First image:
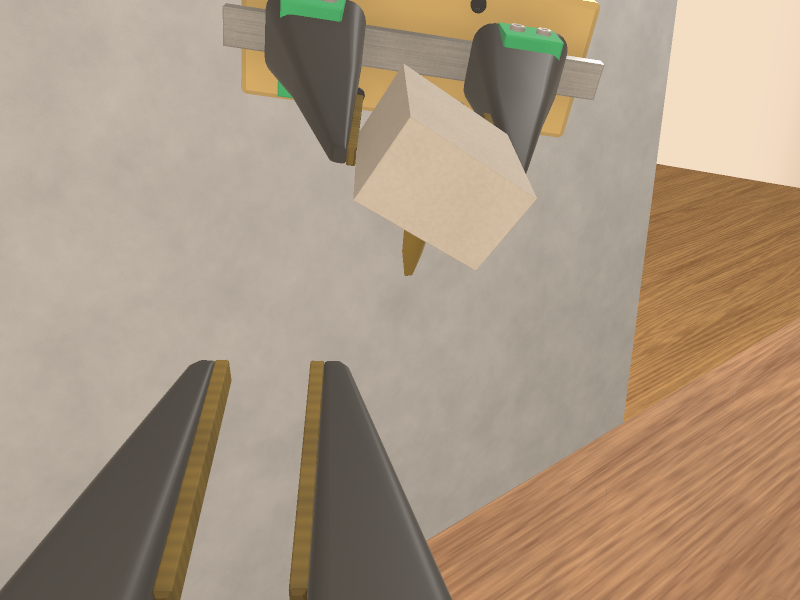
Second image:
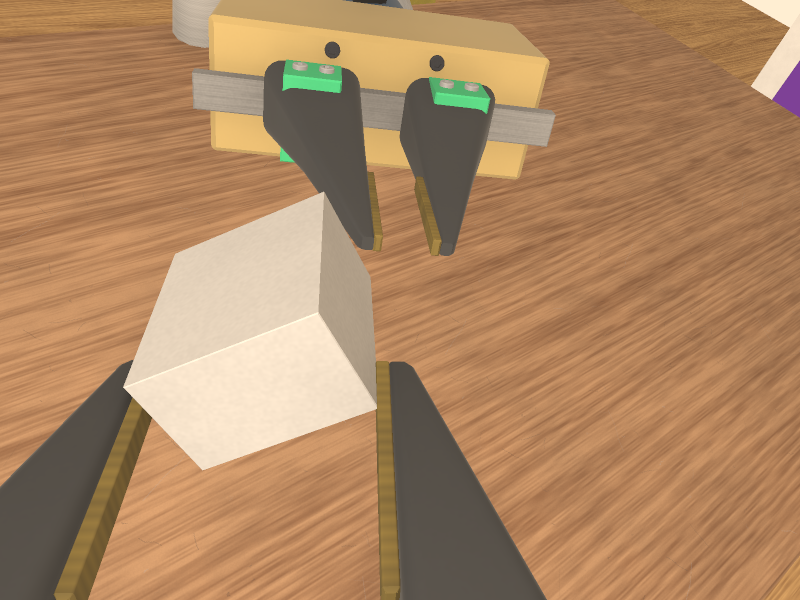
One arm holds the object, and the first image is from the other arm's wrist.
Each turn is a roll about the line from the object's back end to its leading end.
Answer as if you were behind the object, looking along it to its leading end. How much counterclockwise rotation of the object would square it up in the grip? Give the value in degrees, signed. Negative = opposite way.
-25.5

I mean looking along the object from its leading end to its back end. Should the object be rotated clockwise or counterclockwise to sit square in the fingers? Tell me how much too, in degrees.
25.5 degrees counterclockwise
